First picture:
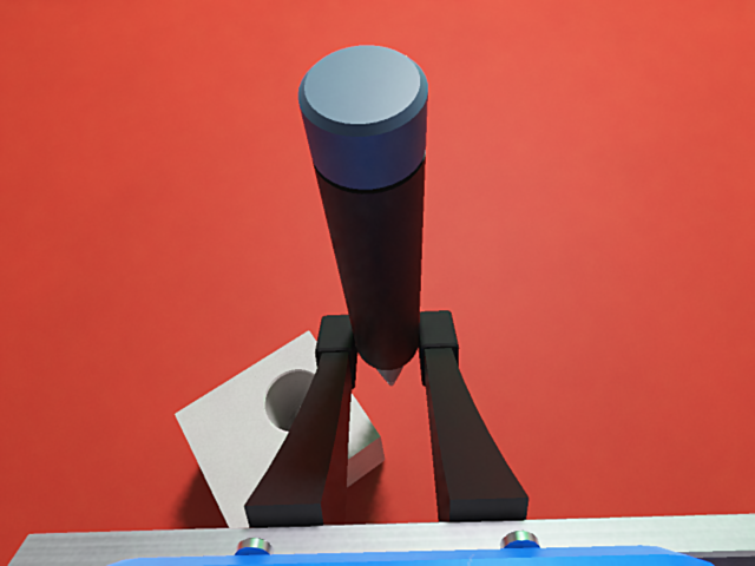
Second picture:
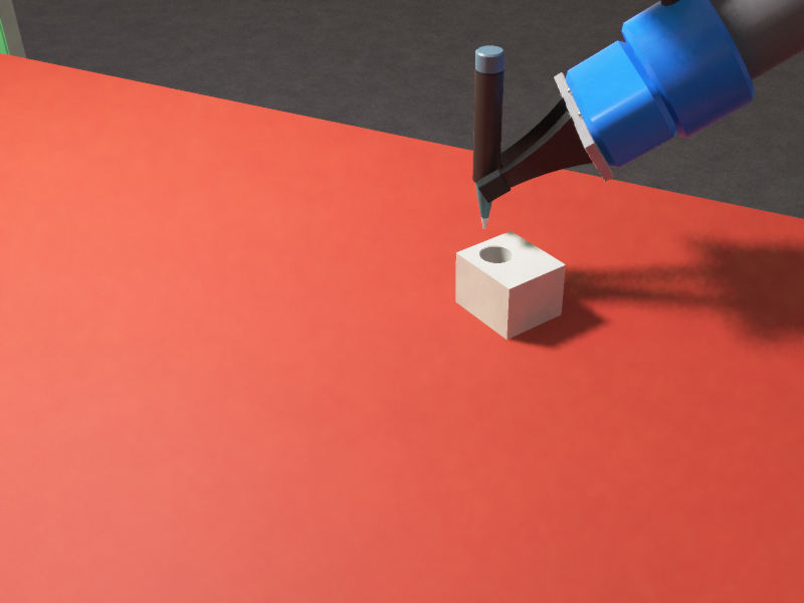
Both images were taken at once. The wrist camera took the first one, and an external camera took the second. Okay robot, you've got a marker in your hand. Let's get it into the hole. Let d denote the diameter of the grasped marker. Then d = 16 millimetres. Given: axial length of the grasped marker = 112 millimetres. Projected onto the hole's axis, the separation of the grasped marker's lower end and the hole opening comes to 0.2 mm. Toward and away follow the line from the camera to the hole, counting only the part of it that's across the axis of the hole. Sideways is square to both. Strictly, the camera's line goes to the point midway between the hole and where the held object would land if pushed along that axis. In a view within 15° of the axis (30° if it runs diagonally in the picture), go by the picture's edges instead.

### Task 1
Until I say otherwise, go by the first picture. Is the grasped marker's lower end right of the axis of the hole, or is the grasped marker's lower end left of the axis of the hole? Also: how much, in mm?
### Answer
right, 29.5 mm
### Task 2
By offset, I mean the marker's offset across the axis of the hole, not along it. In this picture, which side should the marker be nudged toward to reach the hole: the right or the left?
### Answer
It should be nudged toward the left.
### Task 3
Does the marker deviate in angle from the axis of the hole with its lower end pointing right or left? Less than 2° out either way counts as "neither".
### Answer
neither
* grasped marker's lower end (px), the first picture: [391, 383]
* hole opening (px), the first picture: [295, 400]
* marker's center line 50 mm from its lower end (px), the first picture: [384, 312]
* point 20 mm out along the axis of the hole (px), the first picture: [281, 378]
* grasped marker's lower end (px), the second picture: [484, 228]
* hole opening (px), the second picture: [496, 254]
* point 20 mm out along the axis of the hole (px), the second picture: [497, 224]
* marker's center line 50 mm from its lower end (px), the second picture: [486, 154]
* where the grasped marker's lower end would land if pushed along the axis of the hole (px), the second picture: [484, 228]
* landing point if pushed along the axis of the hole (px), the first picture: [391, 384]
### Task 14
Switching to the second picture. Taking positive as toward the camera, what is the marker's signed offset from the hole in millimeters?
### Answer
-29.1 mm
